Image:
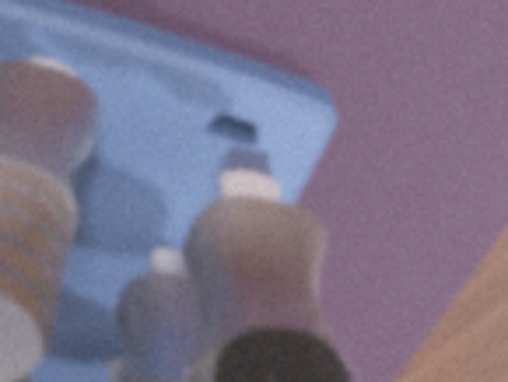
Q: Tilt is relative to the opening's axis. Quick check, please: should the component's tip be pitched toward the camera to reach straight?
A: No

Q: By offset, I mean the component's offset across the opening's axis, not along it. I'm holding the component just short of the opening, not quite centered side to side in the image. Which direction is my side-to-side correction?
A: Leftward.

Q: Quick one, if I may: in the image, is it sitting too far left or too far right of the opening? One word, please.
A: right

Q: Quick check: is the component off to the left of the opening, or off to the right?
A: It's off to the right.
